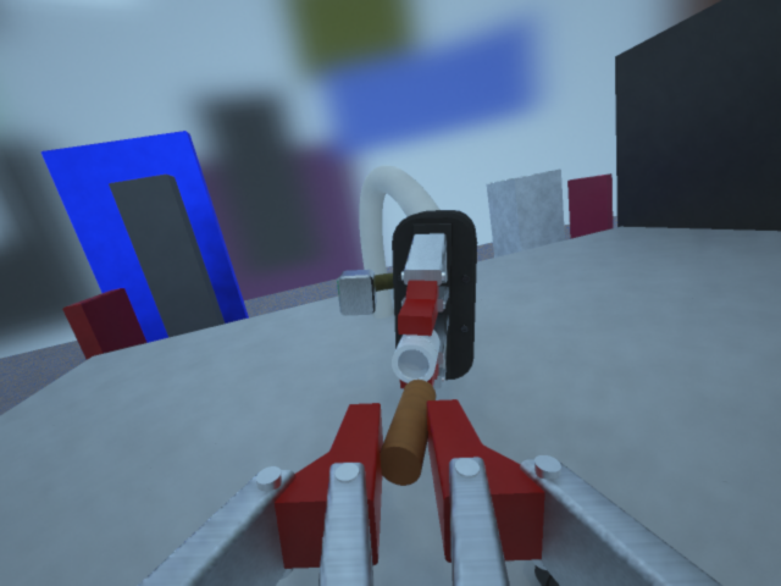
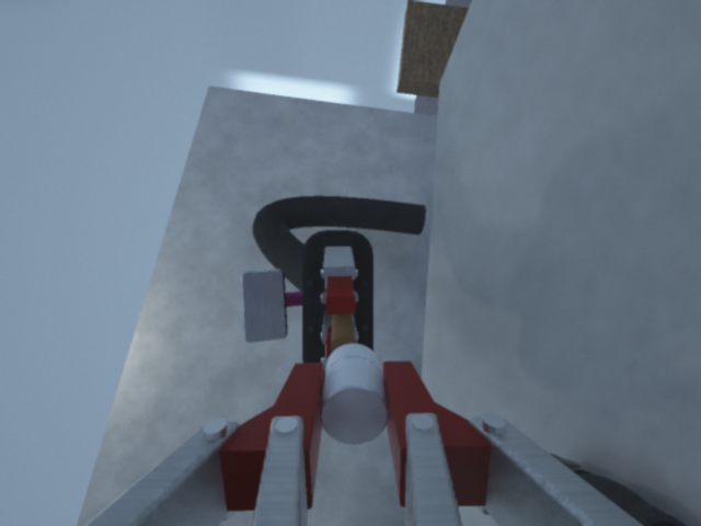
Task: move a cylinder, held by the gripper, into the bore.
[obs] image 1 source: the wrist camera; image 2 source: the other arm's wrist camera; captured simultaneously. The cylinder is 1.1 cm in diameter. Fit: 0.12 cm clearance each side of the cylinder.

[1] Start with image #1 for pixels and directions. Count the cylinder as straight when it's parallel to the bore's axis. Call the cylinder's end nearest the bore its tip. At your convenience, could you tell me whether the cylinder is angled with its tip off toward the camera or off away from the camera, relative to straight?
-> Away
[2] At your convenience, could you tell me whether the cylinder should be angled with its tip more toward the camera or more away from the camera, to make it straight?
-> Toward
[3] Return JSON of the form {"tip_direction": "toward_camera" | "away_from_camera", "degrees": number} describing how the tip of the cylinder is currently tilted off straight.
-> {"tip_direction": "away_from_camera", "degrees": 2}
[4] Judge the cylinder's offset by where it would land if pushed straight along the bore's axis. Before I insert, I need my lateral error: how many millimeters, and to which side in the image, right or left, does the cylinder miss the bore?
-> 5.5 mm, right
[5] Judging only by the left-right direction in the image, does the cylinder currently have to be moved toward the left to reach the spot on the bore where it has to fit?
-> Yes
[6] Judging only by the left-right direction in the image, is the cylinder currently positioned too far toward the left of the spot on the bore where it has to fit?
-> No
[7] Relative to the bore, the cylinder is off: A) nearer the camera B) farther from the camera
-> A
